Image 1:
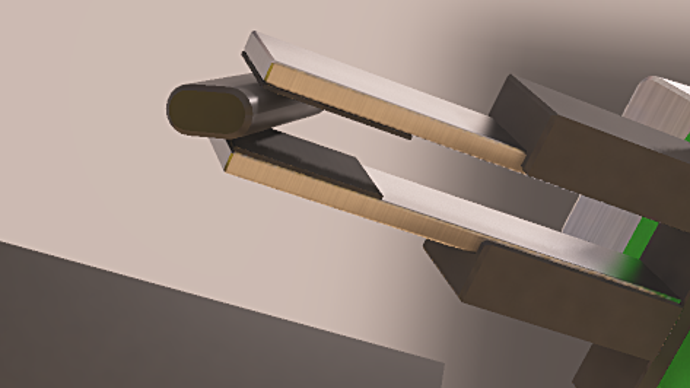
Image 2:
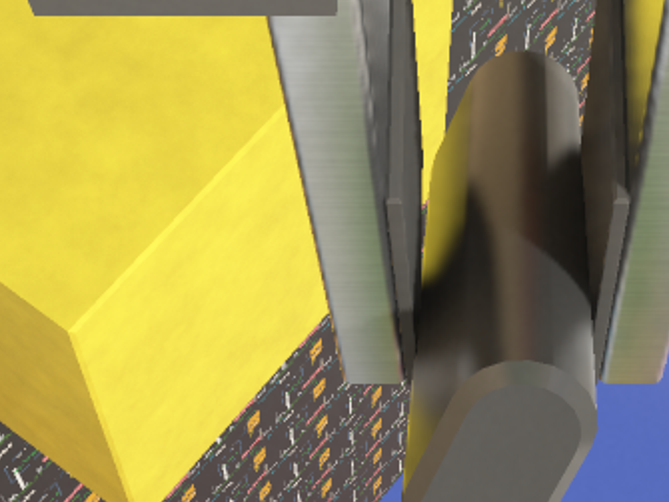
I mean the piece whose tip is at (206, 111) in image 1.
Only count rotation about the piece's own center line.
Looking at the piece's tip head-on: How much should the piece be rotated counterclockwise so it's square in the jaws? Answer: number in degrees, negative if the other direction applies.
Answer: -23
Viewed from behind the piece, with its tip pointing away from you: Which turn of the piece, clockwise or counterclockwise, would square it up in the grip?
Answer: Counterclockwise
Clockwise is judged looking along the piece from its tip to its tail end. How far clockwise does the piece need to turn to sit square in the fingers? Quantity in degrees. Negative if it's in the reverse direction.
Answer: 23
